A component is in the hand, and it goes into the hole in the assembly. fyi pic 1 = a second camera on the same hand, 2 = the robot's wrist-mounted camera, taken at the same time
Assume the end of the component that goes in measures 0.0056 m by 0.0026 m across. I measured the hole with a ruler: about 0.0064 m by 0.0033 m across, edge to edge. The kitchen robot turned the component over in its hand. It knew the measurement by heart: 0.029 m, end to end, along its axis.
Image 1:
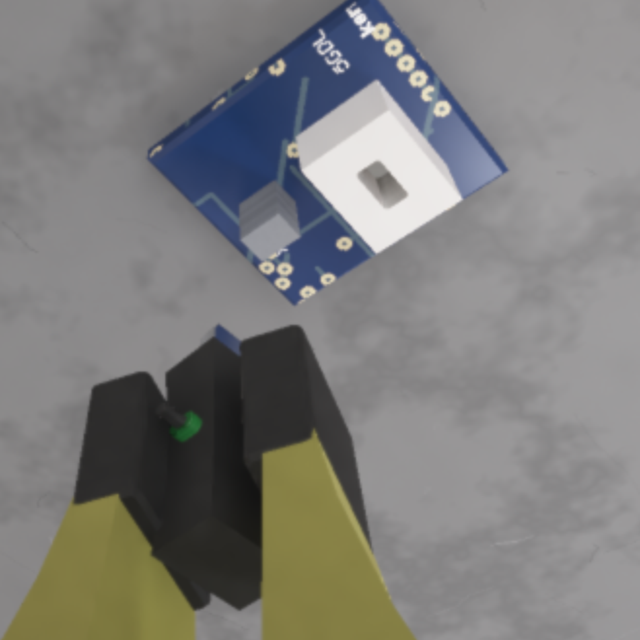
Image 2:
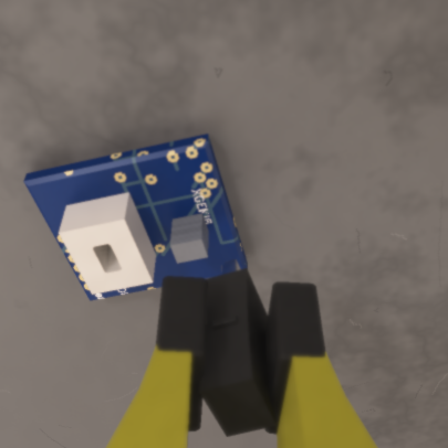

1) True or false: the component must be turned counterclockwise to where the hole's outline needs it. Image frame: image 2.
False
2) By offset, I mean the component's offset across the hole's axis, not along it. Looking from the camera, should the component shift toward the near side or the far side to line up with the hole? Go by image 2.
Far side
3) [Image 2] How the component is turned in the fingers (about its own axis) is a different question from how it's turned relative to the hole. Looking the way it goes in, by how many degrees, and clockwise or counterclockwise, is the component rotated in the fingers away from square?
It's rotated 23° counterclockwise away from square.
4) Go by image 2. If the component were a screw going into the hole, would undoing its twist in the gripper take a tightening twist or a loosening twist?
It would take a tightening twist of 23 degrees.
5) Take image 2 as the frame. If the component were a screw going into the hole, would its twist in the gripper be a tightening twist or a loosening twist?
It would be a loosening twist of 23 degrees.
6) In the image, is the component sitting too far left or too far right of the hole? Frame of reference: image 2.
Right
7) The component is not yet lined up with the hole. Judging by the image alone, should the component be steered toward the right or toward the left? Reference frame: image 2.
Toward the left
